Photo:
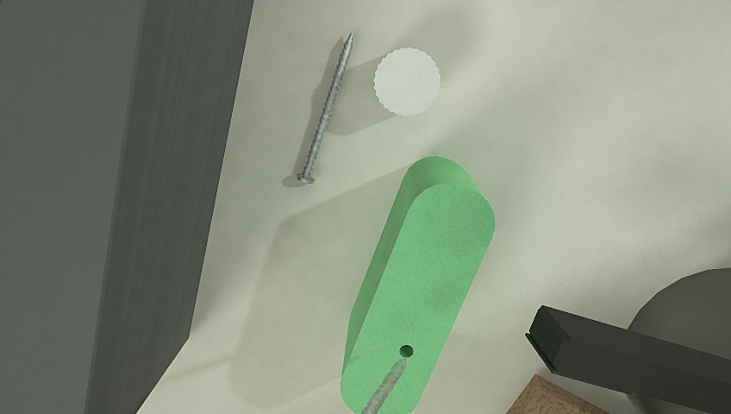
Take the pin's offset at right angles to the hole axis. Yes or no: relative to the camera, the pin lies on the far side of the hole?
No
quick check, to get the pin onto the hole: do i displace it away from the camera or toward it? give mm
away from the camera, 4.6 mm
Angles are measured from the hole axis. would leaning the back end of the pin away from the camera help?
yes
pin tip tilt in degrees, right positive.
20
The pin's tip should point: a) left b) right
a
